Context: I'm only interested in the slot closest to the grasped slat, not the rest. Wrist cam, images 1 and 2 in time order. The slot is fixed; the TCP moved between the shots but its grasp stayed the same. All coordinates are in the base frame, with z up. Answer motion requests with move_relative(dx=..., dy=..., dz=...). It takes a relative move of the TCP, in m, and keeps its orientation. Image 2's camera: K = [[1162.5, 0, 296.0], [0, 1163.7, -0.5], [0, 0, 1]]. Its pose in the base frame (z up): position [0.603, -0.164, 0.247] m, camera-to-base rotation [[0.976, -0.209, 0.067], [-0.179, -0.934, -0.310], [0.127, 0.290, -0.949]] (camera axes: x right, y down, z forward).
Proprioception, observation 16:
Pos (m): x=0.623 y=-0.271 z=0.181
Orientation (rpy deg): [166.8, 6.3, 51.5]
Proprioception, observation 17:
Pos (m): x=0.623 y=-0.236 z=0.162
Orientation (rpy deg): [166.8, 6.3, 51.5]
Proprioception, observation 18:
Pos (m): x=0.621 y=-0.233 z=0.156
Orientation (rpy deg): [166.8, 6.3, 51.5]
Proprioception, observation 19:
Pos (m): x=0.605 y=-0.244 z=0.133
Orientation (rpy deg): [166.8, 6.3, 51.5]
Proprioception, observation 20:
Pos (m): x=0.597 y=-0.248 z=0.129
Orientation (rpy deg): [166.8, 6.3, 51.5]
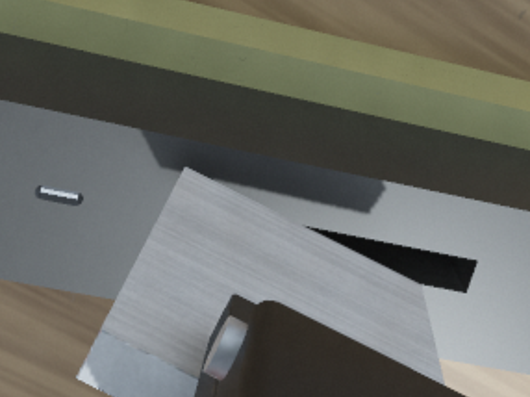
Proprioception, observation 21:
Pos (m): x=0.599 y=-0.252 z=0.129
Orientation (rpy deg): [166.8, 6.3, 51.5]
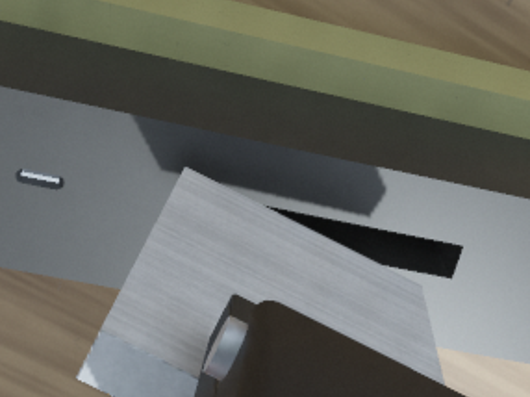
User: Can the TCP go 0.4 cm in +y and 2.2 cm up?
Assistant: move_relative(dx=0.000, dy=0.004, dz=0.022)
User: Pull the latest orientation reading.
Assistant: [166.8, 6.3, 51.5]
